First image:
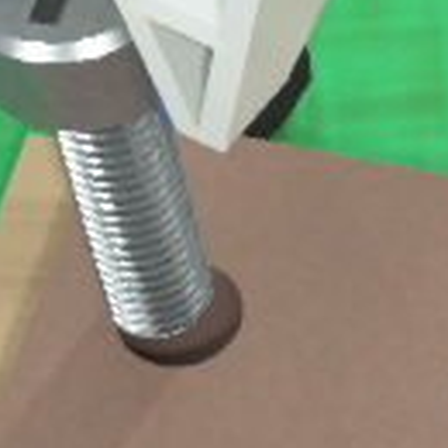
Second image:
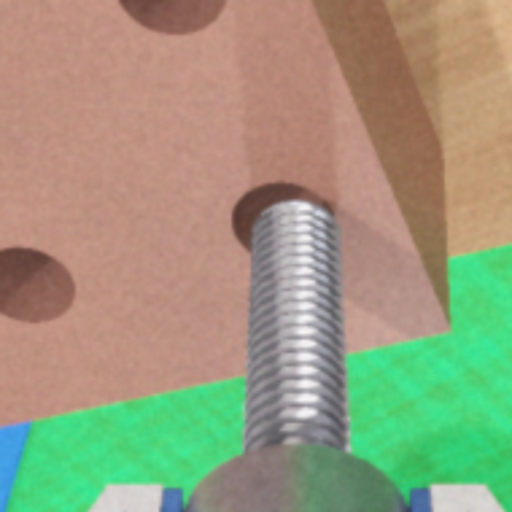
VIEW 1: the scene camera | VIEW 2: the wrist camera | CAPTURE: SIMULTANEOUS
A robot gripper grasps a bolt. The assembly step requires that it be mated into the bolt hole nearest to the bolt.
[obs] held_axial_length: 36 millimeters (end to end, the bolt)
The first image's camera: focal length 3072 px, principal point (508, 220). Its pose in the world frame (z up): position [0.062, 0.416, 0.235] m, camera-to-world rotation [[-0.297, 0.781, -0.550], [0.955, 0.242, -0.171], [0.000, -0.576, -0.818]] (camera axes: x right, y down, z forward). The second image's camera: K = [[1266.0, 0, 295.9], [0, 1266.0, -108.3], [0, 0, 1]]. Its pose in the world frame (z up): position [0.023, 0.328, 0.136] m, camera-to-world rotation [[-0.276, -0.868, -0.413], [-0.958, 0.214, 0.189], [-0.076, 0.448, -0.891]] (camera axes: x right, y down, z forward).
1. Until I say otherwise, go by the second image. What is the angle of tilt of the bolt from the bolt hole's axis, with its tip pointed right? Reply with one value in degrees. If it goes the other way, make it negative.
-4
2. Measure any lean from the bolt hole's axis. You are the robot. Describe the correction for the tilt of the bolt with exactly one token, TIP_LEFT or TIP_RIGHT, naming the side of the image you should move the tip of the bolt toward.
TIP_RIGHT
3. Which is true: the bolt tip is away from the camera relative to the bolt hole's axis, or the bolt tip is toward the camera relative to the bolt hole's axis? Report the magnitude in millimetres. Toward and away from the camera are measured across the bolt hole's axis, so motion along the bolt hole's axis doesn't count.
toward, 1 mm
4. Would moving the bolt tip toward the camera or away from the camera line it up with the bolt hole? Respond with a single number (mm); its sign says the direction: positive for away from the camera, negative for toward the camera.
1
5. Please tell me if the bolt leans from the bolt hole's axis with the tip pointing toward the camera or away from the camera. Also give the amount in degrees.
away, 1 degree
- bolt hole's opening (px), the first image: (179, 312)
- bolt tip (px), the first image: (159, 296)
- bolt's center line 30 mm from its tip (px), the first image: (85, 26)
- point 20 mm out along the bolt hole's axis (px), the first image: (152, 149)
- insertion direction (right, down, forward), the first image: [0.00, 0.58, 0.82]
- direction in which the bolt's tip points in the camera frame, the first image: [0.07, 0.60, 0.80]
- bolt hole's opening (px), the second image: (283, 224)
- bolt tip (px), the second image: (296, 233)
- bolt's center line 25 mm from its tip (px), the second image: (296, 477)
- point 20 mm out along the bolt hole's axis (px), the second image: (260, 406)
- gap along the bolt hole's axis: 2 mm
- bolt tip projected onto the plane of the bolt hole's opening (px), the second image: (297, 221)
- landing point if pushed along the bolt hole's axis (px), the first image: (161, 308)
